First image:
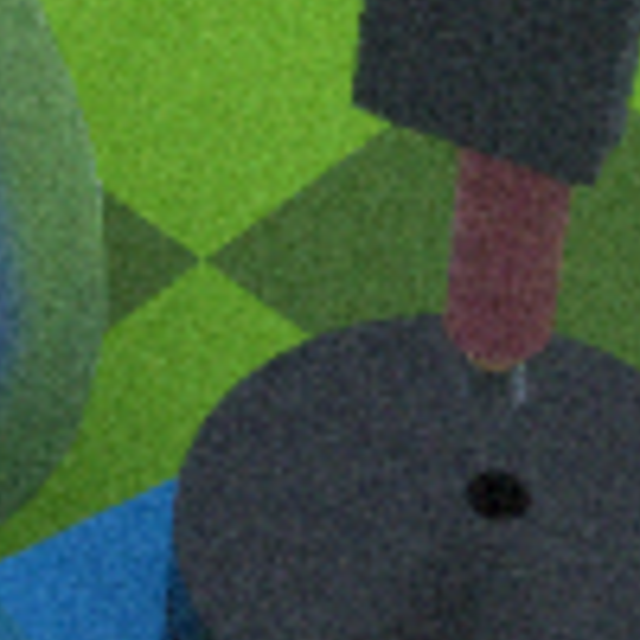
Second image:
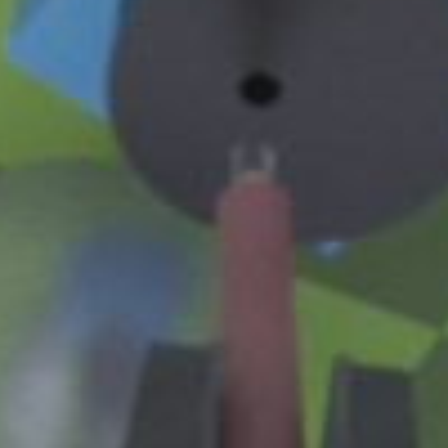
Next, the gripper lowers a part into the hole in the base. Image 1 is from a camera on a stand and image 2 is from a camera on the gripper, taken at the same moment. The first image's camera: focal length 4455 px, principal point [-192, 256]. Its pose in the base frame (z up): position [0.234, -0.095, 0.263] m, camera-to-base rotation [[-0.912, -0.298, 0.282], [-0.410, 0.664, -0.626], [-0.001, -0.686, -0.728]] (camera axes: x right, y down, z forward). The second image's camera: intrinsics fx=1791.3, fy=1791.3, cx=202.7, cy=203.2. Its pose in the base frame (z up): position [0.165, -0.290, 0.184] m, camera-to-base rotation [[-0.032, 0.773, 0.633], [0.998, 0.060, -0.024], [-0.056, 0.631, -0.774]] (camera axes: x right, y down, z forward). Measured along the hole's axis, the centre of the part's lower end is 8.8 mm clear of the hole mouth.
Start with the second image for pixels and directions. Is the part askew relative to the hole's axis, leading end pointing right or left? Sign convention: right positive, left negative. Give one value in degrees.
-3
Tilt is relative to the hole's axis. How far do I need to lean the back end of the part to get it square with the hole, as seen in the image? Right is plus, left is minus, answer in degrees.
-3°
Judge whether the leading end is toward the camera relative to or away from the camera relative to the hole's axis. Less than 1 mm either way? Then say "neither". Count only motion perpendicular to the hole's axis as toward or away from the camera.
Away
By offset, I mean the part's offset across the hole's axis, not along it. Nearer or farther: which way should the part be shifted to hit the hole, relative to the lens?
Nearer
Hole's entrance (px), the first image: [498, 496]
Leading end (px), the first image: [490, 397]
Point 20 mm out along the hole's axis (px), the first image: [533, 292]
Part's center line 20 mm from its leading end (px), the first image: [513, 194]
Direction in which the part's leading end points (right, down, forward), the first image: [0.04, 0.65, 0.75]
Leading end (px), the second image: [251, 155]
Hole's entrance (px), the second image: [259, 90]
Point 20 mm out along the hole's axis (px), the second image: [253, 215]
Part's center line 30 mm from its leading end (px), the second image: [258, 376]
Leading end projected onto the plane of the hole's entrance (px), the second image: [254, 103]
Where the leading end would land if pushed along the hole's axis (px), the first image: [475, 483]
